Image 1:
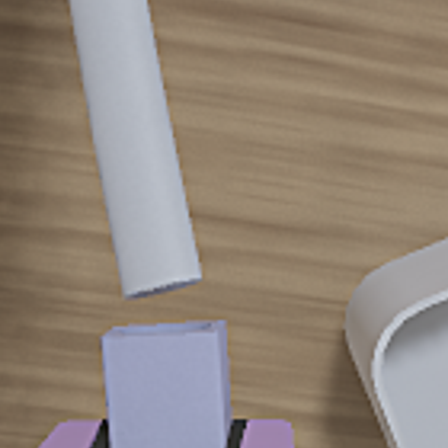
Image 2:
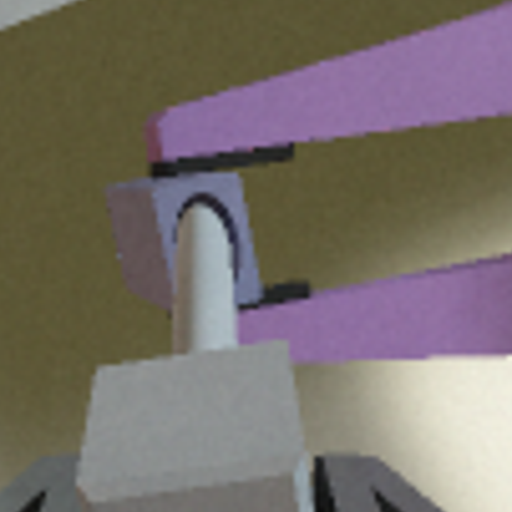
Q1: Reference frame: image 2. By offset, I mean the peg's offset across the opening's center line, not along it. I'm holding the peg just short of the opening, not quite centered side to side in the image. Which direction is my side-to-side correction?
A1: Rightward.
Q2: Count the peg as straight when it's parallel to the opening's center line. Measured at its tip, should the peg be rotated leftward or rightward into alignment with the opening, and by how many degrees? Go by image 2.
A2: Leftward, 11°
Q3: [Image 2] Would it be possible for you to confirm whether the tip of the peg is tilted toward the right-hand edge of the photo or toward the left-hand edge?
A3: It is tilted toward the right-hand edge.
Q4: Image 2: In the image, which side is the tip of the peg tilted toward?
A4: Right
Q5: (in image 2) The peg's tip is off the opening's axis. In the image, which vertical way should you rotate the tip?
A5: Down
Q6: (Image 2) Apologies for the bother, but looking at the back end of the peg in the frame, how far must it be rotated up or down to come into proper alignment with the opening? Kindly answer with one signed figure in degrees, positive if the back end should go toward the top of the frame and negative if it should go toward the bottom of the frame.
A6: +13°
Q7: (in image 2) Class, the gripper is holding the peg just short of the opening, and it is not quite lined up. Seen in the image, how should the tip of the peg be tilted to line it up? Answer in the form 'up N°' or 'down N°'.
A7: down 13°
